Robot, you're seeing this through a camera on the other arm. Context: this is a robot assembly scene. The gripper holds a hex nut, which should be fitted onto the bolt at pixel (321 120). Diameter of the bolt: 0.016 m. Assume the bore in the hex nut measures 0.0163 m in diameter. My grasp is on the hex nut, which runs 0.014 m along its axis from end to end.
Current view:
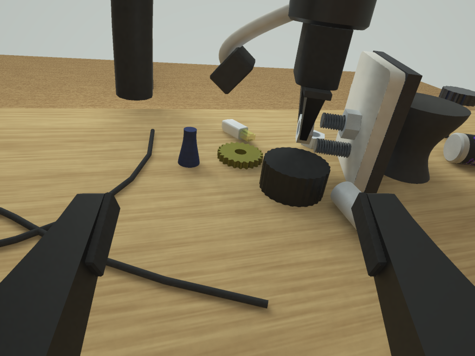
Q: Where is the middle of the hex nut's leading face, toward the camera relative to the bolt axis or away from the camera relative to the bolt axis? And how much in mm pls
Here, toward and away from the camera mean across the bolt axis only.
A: Unclear from this view: probably between 5.0 mm toward and 17.0 mm away. I'd look again from closer, or from another side.

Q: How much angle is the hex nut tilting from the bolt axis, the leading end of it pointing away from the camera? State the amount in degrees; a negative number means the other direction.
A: -0.3

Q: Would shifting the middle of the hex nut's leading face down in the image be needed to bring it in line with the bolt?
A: No

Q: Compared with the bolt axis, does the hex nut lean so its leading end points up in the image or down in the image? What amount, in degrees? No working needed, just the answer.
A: Up, 0.3 degrees
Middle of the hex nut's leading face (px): [311, 130]
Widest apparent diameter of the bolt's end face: 15 px
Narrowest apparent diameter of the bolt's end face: 3 px
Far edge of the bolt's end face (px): [320, 120]
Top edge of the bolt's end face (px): [323, 112]
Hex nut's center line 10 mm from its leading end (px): [301, 128]
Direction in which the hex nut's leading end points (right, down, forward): [0.99, 0.15, -0.05]
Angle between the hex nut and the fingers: 90.6 degrees
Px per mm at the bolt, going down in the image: 1.0
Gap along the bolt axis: 7.2 mm
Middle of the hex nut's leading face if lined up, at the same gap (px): [314, 119]
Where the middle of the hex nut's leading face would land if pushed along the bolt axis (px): [318, 131]
